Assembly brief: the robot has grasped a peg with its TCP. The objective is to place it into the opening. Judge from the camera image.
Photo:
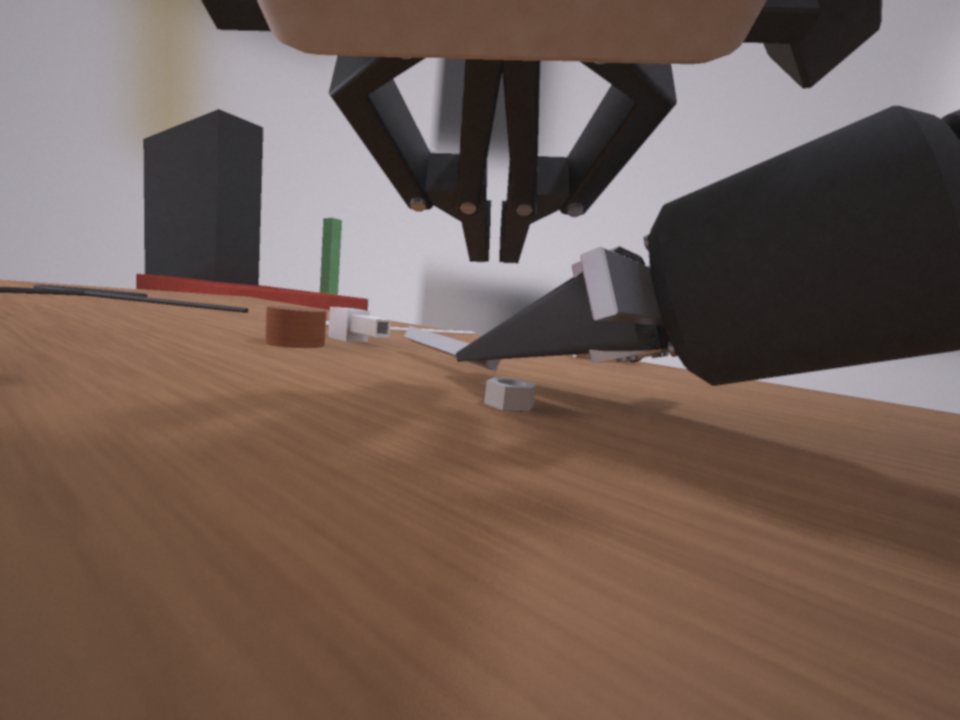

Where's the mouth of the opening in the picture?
(382, 328)
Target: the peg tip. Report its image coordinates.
(411, 333)
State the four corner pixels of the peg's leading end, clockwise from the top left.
(409, 325), (418, 331), (413, 341), (403, 336)
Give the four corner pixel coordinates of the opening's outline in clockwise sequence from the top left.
(377, 321), (388, 322), (387, 334), (376, 334)
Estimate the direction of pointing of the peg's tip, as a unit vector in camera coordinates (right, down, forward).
[-0.59, -0.20, 0.78]
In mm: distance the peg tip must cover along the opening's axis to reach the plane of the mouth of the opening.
23.3 mm
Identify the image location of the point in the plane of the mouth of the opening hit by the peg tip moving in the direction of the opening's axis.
(387, 329)
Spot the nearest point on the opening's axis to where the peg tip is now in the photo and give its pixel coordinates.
(406, 333)
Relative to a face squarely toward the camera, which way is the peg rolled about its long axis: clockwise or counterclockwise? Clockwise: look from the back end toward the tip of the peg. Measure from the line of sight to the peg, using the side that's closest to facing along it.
clockwise
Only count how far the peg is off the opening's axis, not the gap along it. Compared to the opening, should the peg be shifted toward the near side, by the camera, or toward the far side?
Toward the near side, 4.0 mm.
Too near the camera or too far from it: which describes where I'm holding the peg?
Too far from it.
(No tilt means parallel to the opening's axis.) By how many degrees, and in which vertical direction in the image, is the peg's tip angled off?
3° up
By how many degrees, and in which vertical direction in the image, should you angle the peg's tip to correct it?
3° down
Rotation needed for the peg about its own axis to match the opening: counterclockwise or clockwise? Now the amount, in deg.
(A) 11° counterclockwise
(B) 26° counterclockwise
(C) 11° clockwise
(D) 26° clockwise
B
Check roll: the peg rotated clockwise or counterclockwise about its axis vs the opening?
clockwise
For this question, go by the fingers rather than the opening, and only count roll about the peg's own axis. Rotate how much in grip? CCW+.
+25°
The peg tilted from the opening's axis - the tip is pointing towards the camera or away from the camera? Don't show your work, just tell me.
away
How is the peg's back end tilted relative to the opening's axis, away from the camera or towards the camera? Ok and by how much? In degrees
towards, 13°
